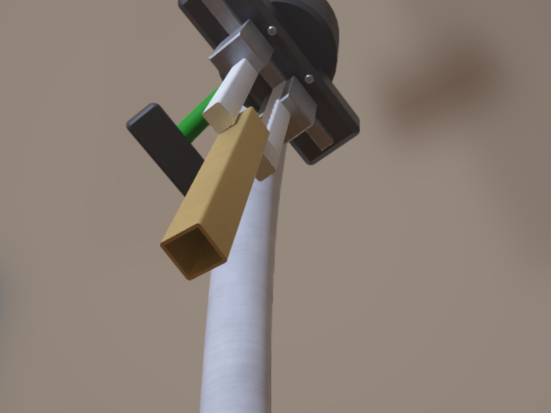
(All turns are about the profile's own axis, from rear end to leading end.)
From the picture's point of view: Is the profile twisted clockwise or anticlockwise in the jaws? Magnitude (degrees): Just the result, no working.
5.7 degrees clockwise
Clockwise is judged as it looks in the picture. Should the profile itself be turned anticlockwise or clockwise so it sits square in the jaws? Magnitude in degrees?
5.7 degrees anticlockwise
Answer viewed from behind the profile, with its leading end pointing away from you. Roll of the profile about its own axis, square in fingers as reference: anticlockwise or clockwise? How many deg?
5.7 degrees anticlockwise
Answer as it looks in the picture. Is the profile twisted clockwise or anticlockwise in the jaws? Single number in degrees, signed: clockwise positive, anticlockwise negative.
+5.7
